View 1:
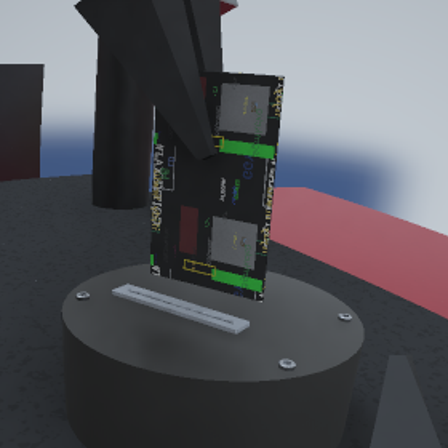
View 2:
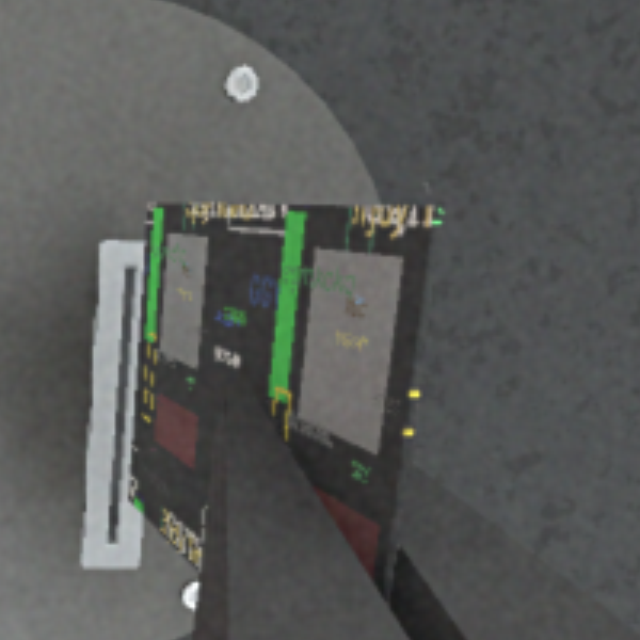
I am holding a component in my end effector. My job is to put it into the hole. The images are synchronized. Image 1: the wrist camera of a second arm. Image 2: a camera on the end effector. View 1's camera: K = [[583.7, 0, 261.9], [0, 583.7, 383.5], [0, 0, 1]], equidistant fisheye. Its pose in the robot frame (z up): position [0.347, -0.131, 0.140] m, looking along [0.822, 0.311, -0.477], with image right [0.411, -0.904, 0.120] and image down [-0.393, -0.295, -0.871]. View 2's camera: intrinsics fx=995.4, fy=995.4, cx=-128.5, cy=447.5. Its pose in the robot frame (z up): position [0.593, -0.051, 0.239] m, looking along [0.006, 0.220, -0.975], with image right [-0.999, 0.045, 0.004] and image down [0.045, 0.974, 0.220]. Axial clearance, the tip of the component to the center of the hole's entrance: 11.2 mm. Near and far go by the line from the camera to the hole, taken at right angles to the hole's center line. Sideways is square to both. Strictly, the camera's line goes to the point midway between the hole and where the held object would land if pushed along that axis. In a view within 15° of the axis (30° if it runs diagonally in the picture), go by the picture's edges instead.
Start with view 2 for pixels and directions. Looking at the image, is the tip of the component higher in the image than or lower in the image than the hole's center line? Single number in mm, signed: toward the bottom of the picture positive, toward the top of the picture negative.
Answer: -10.2
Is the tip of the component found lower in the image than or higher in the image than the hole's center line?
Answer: higher
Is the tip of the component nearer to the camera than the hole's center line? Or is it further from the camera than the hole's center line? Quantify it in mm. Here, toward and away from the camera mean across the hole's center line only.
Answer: 6.4 mm nearer
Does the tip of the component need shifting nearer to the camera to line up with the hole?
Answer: no
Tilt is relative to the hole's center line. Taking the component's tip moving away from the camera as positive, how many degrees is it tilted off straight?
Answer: -2°
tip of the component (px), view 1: (203, 286)
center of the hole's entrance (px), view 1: (177, 305)
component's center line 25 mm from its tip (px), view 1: (206, 227)
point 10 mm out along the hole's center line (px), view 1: (179, 282)
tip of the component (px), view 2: (139, 356)
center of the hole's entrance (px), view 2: (121, 410)
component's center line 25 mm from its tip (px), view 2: (186, 381)
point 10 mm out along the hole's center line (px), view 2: (134, 420)
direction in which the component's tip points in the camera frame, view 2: [-0.04, -0.24, 0.97]
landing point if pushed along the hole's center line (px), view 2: (124, 348)
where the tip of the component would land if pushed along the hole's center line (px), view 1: (201, 312)
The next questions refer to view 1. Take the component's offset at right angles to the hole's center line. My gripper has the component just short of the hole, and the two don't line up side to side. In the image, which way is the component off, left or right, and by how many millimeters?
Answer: Right, 10.3 mm
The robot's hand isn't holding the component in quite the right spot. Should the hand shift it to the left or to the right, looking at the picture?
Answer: It should shift it to the left.
